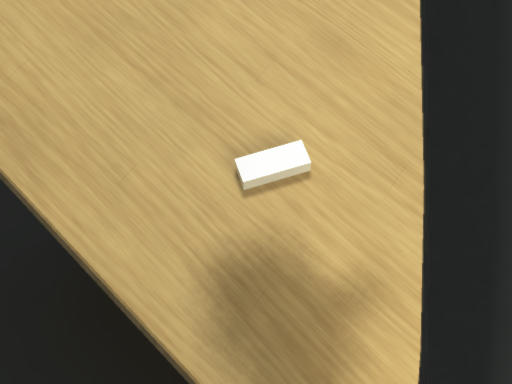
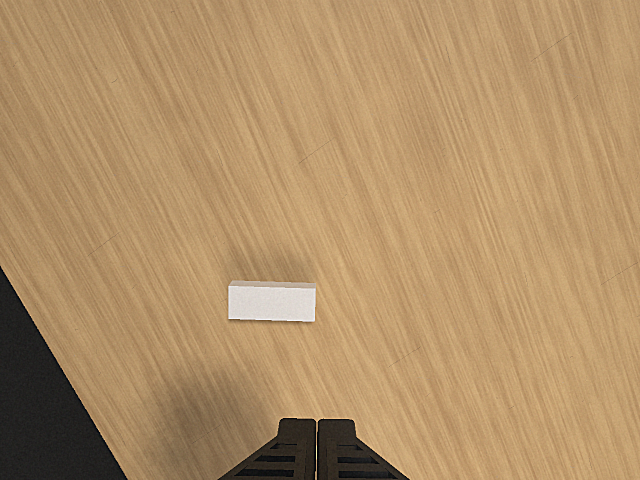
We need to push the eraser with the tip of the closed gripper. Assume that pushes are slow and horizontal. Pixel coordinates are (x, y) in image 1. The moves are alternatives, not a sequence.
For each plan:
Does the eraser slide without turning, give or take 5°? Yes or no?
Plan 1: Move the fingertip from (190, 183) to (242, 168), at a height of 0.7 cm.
Yes
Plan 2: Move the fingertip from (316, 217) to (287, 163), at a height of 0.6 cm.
No
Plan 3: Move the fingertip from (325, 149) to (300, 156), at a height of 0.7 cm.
Yes
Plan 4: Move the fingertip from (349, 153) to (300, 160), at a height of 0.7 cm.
Yes
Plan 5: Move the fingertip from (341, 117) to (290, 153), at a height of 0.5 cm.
Yes
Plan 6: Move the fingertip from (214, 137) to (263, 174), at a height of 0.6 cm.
No
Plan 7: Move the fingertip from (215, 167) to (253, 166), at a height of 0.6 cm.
Yes
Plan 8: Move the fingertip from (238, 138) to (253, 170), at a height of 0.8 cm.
No
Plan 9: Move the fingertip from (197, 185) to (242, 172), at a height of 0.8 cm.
Yes
